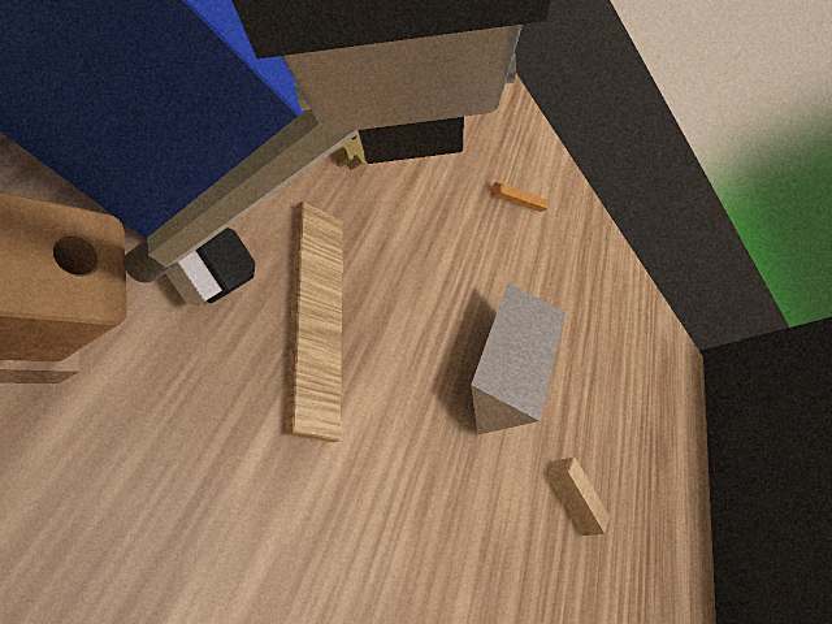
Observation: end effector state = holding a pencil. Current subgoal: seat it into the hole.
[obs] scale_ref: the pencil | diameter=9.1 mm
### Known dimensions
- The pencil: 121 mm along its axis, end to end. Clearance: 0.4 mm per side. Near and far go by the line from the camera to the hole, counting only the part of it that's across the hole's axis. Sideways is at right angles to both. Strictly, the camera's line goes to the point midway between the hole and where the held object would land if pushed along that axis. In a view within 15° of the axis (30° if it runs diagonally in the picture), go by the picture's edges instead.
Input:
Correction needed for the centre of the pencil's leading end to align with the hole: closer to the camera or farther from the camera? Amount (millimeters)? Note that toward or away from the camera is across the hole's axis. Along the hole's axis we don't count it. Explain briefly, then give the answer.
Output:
Lower end at [140, 267], hole at [76, 254]
Gap along the axis ≈ 1.3 mm
Pushed straight in, it lands at [137, 269]
Its miss has a component of 32.9 px farther from the camera
Scale that way ≈ 3.65 px/mm
Offset = 32.9 / 3.65 = 9.0 mm
Answer: 9.0 mm closer

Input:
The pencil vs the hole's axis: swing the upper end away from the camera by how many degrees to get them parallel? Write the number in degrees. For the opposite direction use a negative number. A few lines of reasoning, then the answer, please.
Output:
If it were straight, the pencil would be seen about 34° from end-on
It's seen about 34° from end-on
Its upper end leans 34 - 34 = 0°
Answer: 0

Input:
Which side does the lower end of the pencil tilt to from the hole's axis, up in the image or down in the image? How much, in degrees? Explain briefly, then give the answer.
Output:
Lower end at [140, 267]
50 mm back along its center line: [256, 179]
If it were straight, that would be at [256, 182]
The difference has a component of 2.3 px up in the image
At about 5.21 px/mm, that's 2.3 / 5.21 = 0.4 mm
Its upper end leans asin(0.4 / 50) = 0° that way
Answer: 0°

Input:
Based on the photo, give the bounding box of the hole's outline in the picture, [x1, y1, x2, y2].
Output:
[54, 234, 98, 274]

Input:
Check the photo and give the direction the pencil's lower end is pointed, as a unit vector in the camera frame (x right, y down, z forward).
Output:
[-0.74, 0.31, 0.60]

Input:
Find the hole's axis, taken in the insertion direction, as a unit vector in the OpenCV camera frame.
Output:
[-0.74, 0.30, 0.61]
